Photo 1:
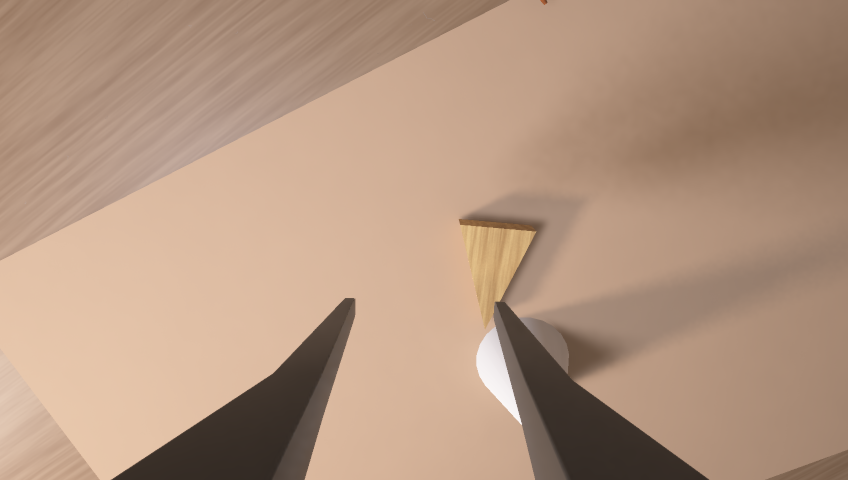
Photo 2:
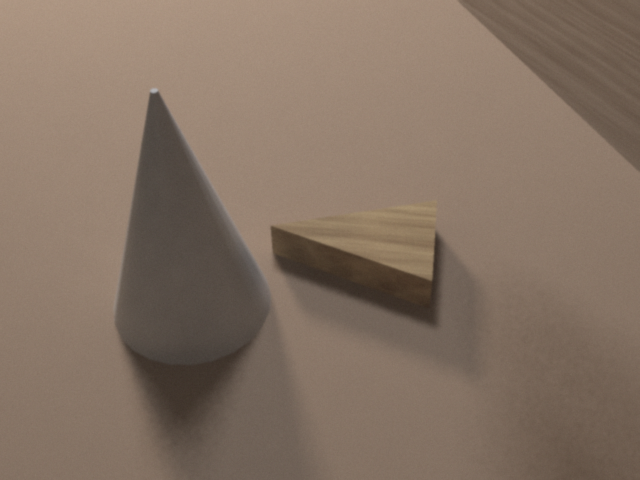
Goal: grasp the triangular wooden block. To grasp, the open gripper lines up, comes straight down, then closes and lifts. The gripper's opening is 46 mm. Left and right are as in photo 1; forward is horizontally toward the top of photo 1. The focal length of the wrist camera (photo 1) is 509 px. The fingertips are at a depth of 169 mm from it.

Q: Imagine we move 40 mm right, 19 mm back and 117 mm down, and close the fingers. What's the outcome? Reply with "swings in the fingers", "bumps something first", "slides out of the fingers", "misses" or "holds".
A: holds

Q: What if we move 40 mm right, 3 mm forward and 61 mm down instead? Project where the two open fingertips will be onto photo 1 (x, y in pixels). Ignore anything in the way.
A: [465, 247] and [568, 250]

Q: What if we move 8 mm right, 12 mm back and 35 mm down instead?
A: [387, 301] and [500, 304]

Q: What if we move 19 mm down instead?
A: [362, 285] and [487, 288]

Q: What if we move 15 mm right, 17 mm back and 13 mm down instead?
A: [402, 334] and [528, 337]
